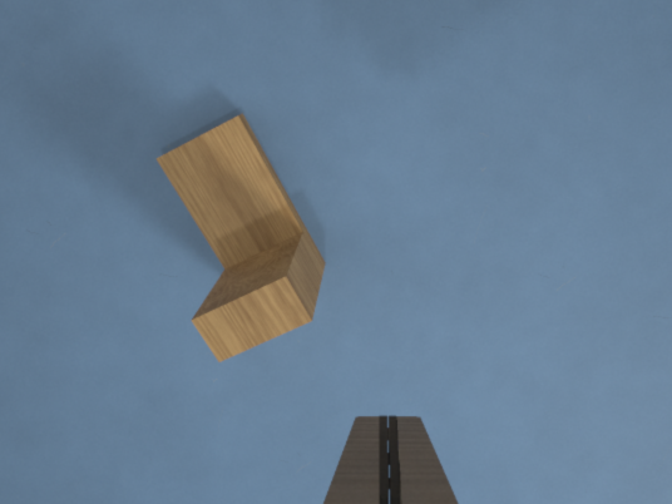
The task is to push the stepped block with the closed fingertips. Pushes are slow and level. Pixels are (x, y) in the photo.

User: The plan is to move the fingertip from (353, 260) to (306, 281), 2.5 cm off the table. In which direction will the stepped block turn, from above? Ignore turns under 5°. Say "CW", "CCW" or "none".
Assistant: CW
